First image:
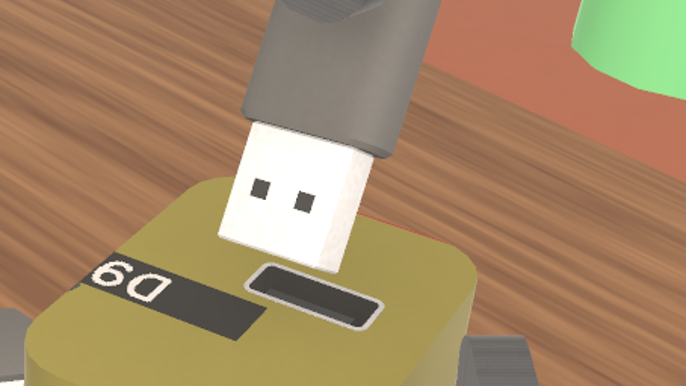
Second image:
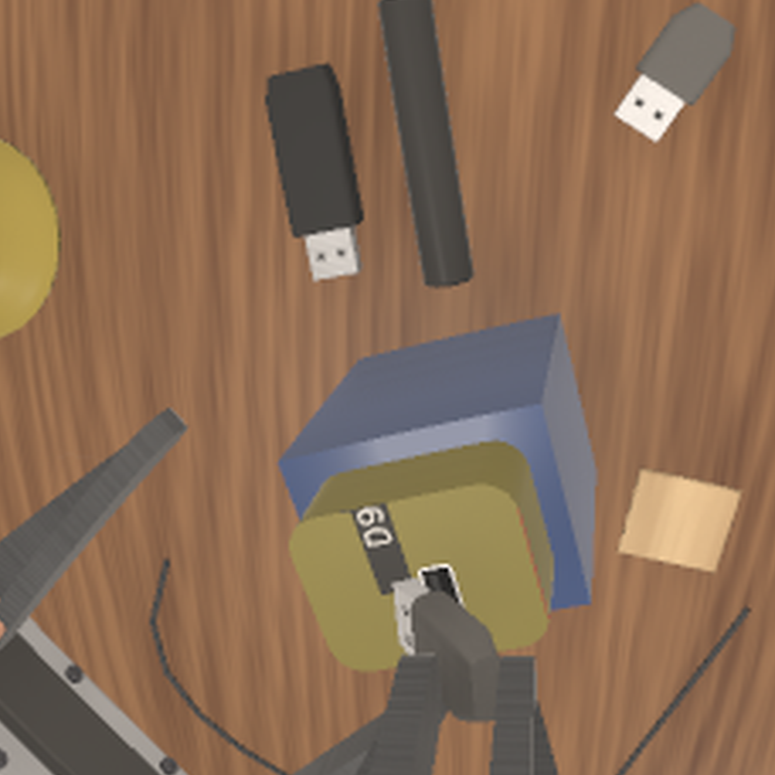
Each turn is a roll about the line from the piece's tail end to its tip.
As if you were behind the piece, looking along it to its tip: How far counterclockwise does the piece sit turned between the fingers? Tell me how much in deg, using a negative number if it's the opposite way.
+1.8
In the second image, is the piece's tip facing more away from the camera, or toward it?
away
